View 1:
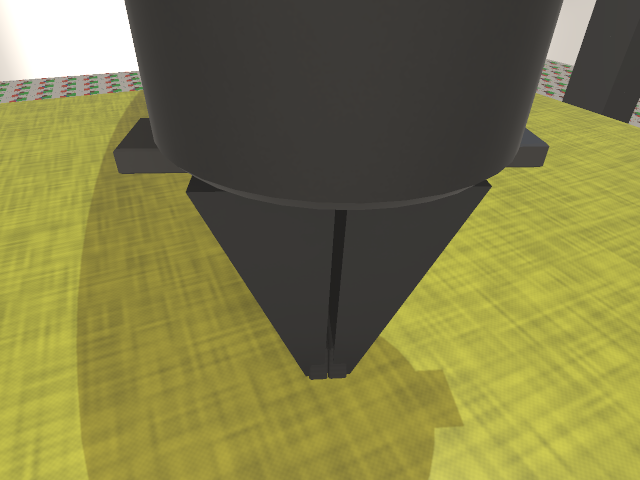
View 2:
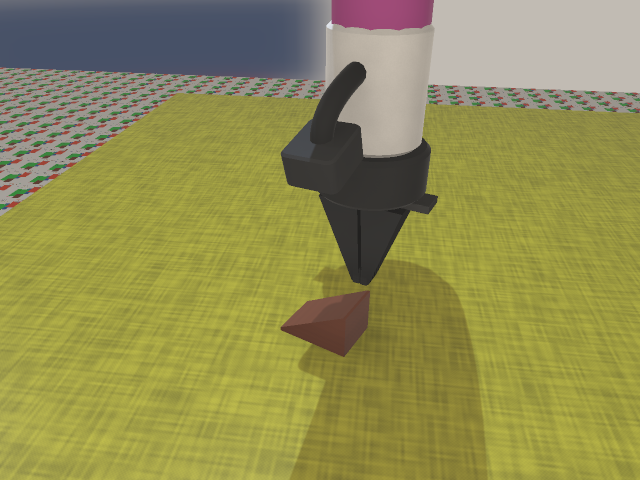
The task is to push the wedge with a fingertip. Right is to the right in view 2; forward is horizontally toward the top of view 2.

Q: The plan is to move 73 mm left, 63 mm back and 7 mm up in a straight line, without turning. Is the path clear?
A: No.
